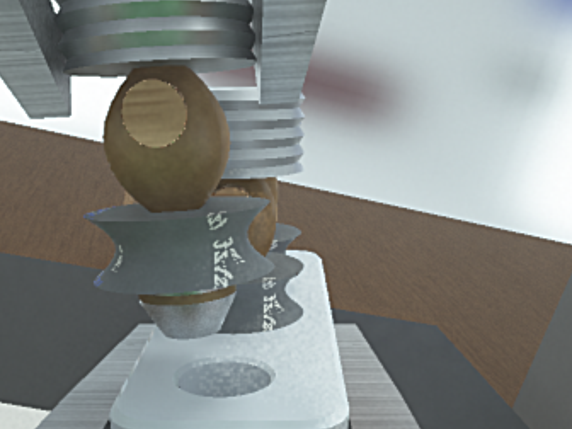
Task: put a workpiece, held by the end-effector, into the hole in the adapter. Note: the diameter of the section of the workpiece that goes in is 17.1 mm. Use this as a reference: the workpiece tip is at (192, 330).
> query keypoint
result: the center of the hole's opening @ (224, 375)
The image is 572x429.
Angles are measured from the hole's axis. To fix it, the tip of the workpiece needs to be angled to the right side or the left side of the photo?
It needs to be angled to the left side.
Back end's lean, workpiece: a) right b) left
b
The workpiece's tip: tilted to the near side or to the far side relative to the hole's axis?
Near side
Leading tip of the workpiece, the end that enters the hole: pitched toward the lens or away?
Toward the lens
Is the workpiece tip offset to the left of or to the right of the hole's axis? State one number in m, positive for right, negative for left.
-0.006
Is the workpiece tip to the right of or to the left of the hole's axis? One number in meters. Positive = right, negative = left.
-0.006
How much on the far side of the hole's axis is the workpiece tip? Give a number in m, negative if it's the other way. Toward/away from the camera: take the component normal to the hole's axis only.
-0.001
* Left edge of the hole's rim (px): (177, 377)
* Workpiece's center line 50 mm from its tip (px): (157, 26)
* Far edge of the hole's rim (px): (222, 357)
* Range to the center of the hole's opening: 12.9 cm
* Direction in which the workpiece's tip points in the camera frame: [0.06, 0.95, 0.32]
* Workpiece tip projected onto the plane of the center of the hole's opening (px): (194, 378)
